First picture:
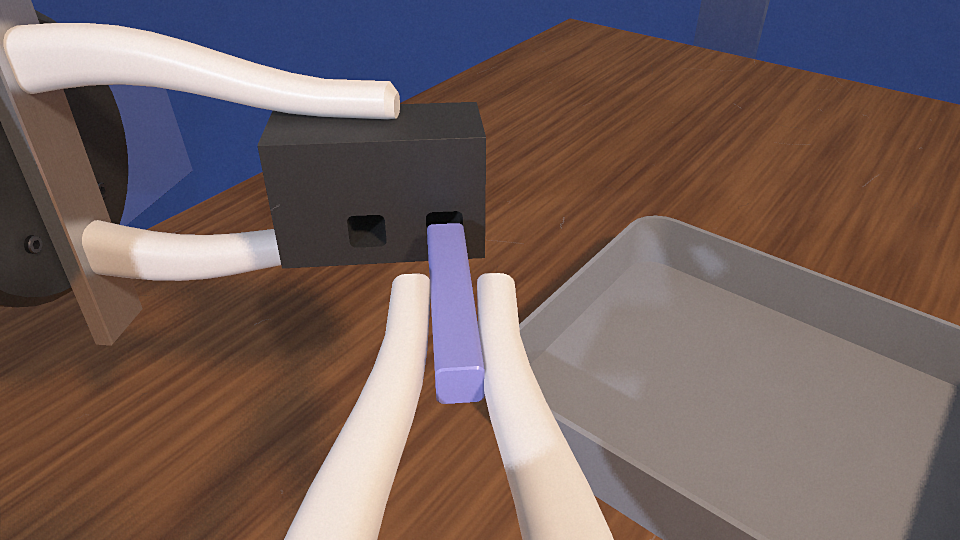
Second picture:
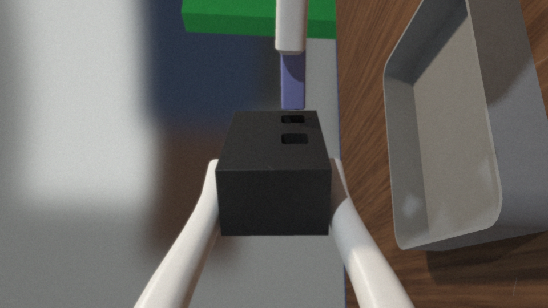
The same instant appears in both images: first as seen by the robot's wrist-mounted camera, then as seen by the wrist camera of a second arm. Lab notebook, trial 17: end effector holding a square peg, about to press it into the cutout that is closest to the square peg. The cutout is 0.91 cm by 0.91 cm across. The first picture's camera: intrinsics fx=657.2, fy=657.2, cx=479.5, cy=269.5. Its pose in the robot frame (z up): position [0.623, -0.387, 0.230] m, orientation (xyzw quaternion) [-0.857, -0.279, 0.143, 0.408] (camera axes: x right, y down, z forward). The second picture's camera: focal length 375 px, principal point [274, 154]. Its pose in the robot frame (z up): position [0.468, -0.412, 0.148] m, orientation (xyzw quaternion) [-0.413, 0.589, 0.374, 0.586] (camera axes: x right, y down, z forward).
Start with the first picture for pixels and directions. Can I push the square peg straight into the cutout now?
Yes. It's lined up and straight, so guide it straight in.
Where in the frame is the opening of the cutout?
[444, 227]
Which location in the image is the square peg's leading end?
[445, 238]
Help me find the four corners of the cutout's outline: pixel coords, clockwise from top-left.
[425, 212], [462, 210], [463, 242], [427, 244]
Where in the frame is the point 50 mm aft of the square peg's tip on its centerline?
[460, 383]
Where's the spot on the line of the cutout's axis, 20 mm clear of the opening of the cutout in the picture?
[449, 273]
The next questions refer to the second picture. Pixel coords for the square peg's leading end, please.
[293, 106]
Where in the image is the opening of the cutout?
[293, 119]
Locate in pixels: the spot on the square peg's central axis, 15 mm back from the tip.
[293, 66]
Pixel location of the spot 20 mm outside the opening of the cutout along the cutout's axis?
[293, 66]
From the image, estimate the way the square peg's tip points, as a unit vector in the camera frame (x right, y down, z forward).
[0.03, 0.90, 0.43]
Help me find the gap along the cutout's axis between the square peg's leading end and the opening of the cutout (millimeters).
5.1 mm
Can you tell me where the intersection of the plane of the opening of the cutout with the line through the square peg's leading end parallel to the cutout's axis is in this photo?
[293, 119]
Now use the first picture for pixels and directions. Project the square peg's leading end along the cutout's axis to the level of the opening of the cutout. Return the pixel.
[444, 227]
